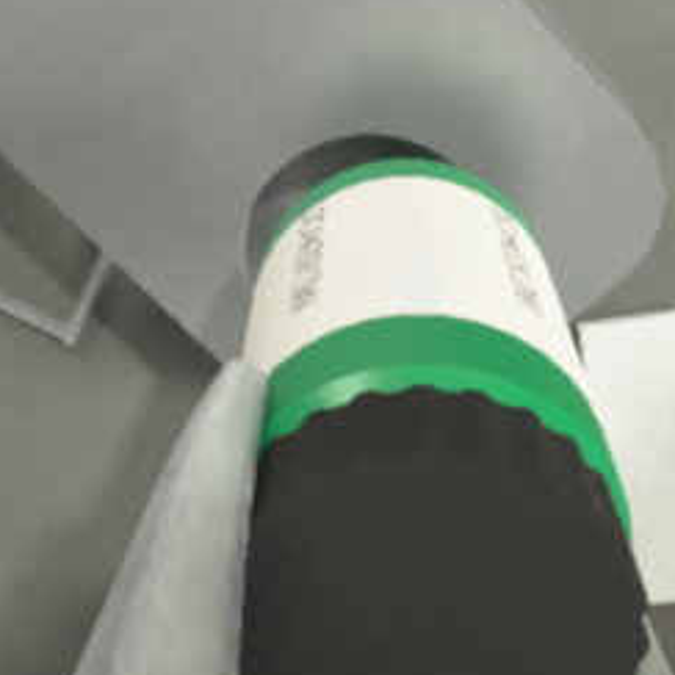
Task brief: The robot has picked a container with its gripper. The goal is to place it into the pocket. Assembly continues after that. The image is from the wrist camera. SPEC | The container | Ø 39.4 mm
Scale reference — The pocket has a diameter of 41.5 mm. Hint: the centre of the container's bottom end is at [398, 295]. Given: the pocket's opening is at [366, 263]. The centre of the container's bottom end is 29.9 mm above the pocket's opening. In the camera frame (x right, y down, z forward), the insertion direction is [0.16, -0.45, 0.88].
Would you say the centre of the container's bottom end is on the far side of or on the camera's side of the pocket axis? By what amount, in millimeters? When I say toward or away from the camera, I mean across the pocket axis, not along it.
5.9 mm to the camera's side

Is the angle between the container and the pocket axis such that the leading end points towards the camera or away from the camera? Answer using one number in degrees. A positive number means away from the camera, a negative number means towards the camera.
-1

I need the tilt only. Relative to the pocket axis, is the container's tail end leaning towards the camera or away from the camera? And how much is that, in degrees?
1° away

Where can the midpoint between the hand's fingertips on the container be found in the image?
[419, 503]

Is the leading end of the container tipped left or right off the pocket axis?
Left

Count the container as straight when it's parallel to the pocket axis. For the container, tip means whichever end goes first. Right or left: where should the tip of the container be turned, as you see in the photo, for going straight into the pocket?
right

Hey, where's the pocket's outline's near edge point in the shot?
[383, 135]

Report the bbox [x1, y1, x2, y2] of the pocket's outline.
[240, 135, 498, 381]

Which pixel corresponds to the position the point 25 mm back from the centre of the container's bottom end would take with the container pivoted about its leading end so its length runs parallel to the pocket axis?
[391, 363]

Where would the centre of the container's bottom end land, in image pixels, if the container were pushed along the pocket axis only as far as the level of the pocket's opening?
[404, 231]

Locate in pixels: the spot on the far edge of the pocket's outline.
[351, 380]

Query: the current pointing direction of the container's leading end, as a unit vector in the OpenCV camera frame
[0.10, -0.48, 0.87]

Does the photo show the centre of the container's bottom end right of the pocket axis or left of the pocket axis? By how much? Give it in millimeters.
5.3 mm right

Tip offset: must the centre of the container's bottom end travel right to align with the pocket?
No

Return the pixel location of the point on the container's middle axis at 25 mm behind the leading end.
[403, 369]

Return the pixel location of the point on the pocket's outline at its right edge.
[496, 278]

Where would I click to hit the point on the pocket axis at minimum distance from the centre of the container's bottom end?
[355, 330]

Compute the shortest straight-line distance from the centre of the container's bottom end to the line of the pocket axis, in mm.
7.9
